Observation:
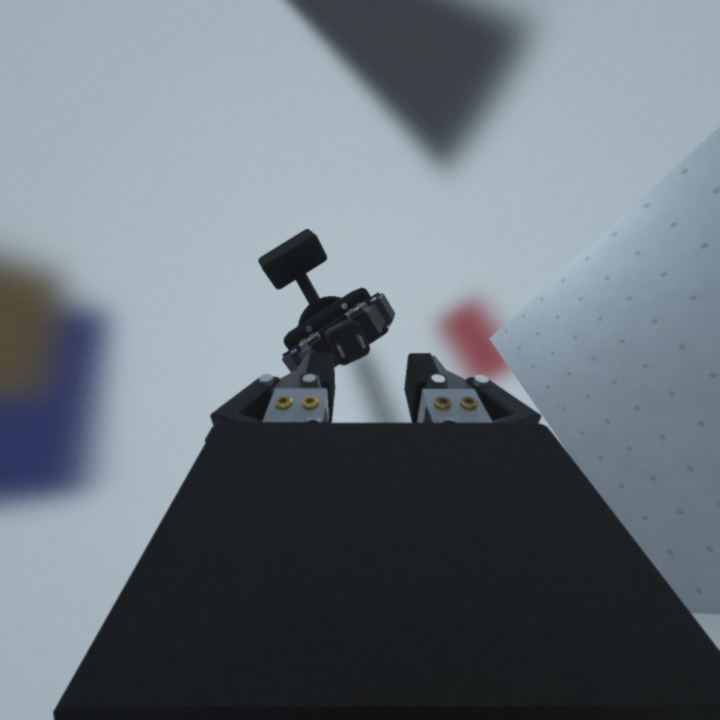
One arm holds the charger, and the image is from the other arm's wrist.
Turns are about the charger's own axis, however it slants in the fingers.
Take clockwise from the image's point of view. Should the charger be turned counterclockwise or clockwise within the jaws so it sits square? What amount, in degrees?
8.4° counterclockwise

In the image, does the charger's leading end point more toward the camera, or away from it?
Toward

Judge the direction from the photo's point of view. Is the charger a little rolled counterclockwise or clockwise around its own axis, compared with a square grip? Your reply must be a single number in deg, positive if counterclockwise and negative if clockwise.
-8.4
